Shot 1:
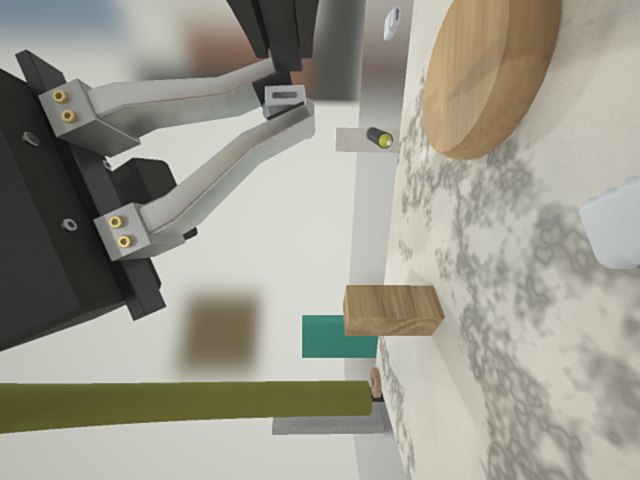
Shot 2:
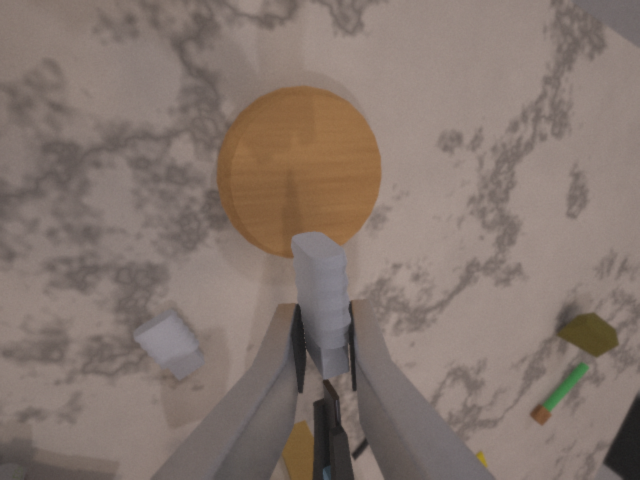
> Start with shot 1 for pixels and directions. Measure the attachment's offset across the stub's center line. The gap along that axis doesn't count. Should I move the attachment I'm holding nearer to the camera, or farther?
I should move it farther.
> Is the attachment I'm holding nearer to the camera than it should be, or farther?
It's nearer than it should be.
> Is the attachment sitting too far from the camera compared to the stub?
No
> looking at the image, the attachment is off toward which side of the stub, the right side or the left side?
the left side
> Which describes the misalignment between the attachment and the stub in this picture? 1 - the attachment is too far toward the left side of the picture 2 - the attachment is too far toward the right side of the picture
1
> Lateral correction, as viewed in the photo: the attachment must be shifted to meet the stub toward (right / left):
Right
